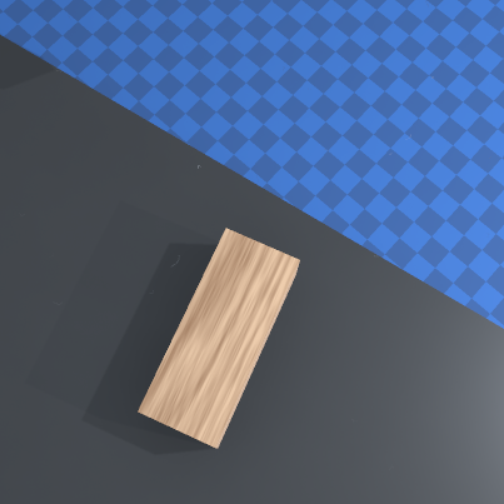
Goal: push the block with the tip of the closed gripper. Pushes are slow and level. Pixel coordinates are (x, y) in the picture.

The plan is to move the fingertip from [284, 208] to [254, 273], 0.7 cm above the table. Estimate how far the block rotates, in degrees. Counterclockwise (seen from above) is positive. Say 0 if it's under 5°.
0
